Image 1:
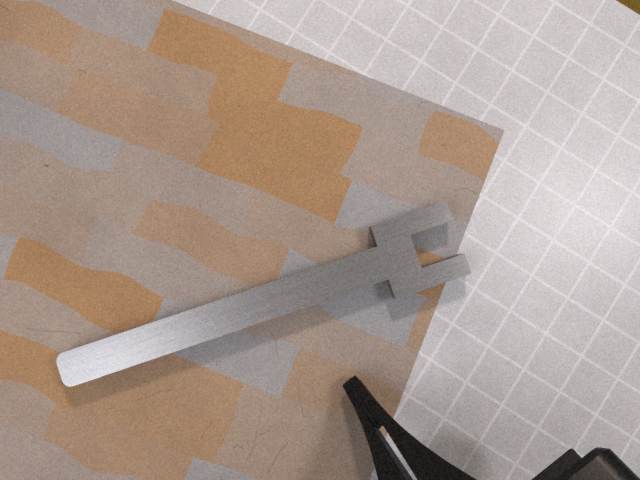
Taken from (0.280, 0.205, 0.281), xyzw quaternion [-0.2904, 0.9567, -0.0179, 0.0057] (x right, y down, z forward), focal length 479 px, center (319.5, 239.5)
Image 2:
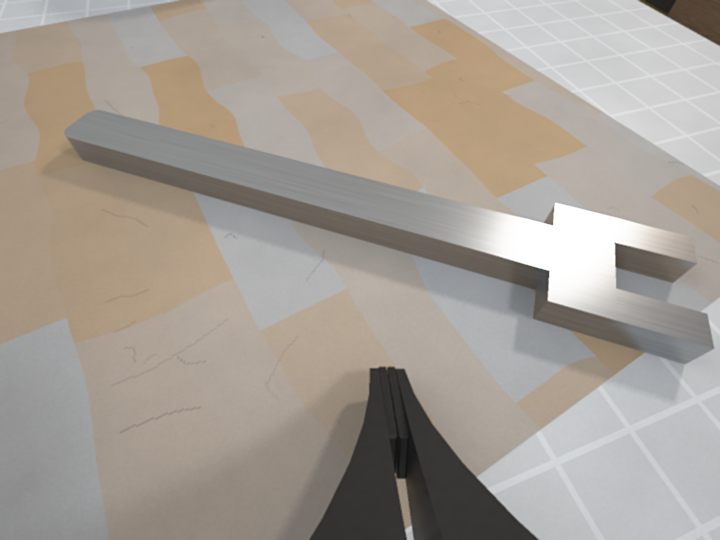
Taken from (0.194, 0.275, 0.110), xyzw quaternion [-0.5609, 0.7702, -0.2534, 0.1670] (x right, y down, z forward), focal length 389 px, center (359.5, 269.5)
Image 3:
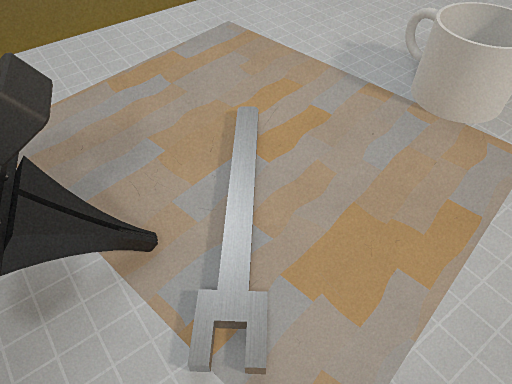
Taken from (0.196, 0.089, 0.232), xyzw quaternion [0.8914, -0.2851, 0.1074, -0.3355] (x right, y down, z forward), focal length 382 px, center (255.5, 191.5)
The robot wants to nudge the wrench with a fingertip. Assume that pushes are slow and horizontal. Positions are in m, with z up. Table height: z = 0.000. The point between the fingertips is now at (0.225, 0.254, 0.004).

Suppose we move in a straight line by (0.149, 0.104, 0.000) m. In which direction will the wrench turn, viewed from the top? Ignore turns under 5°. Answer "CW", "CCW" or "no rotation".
no rotation

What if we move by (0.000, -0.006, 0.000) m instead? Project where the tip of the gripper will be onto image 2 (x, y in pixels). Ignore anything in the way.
(405, 377)

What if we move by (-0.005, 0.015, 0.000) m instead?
(339, 416)
